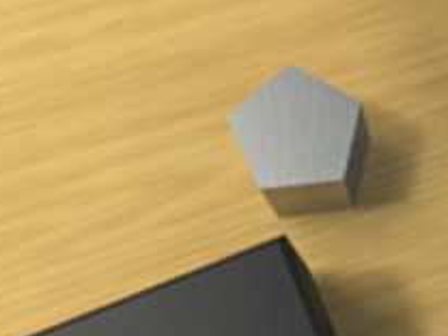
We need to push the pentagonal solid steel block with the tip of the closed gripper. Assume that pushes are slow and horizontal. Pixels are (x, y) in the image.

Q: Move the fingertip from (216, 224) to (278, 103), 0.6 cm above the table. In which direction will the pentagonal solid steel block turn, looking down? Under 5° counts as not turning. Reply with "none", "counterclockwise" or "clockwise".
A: clockwise

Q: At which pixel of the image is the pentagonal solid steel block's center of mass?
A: (304, 147)

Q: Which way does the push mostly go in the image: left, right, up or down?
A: up
